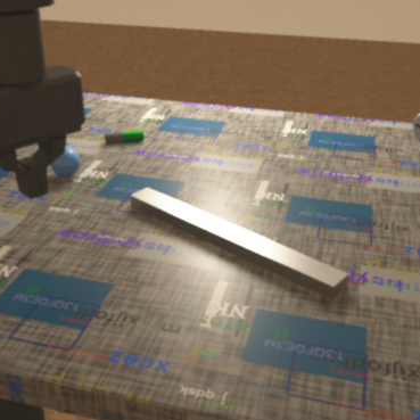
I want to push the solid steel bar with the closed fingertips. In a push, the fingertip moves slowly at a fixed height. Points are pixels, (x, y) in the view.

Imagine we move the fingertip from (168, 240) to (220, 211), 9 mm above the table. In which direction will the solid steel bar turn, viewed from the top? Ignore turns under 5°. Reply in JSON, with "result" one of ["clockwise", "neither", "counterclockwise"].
{"result": "clockwise"}

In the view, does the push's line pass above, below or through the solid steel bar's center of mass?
Above it

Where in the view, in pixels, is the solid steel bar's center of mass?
(227, 236)

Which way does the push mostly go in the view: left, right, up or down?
right
